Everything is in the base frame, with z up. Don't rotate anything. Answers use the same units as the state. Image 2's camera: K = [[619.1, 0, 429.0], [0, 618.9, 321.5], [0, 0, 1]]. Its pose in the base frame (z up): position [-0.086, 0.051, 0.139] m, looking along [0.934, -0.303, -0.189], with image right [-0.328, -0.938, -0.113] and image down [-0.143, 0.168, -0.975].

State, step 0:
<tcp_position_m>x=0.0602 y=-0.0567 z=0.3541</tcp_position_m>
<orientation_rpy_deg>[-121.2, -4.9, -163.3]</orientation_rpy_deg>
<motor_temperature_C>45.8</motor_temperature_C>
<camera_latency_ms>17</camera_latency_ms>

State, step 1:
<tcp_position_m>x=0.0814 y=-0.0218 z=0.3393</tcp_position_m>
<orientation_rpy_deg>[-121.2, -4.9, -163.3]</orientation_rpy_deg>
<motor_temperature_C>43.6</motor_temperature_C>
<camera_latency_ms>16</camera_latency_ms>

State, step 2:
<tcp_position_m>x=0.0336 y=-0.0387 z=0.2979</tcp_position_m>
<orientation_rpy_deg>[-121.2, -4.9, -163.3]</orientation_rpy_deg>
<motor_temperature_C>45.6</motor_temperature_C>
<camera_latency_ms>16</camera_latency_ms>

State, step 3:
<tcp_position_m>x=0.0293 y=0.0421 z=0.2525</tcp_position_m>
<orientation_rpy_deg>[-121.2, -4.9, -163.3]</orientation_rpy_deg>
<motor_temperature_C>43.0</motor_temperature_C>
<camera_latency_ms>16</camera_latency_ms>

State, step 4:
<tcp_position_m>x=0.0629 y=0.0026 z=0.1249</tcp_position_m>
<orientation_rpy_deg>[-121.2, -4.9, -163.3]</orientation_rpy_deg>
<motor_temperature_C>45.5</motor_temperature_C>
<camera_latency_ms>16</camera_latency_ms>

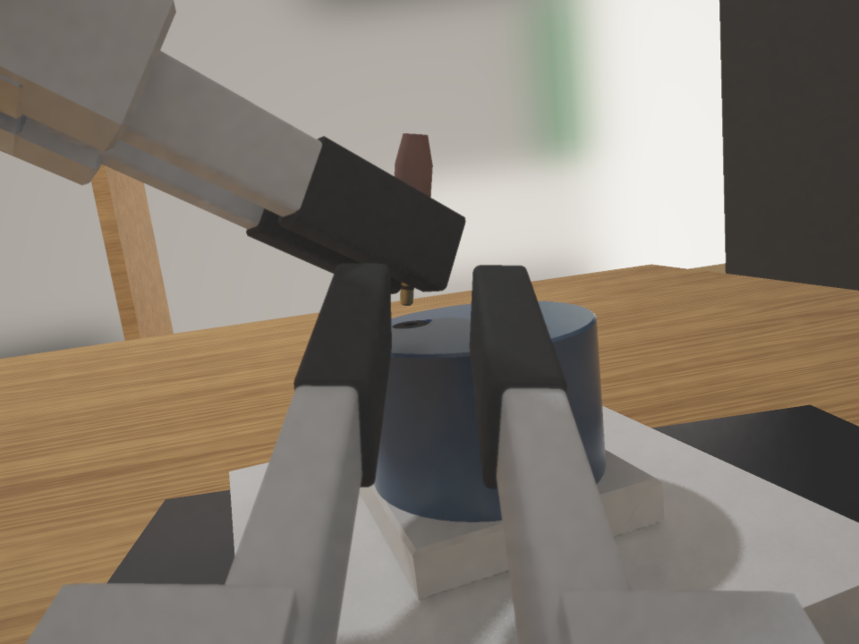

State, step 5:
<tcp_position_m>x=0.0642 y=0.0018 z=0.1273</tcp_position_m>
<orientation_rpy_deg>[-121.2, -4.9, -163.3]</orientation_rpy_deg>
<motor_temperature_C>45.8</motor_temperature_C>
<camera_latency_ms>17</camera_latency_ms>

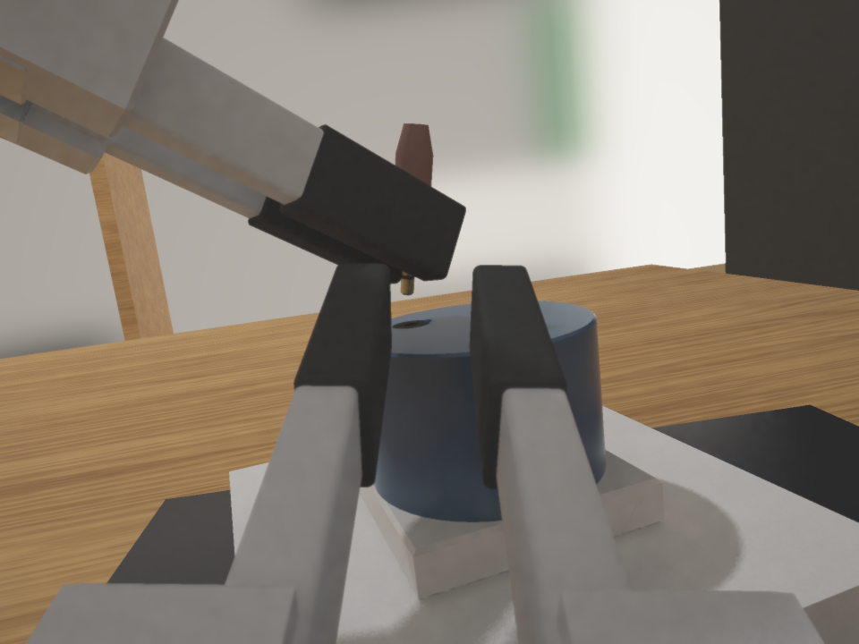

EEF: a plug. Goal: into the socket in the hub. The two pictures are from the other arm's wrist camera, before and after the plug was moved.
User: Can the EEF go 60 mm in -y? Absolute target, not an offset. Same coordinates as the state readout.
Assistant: x=0.0642 y=-0.0582 z=0.1273

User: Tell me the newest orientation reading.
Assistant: [-121.2, -4.9, -163.3]
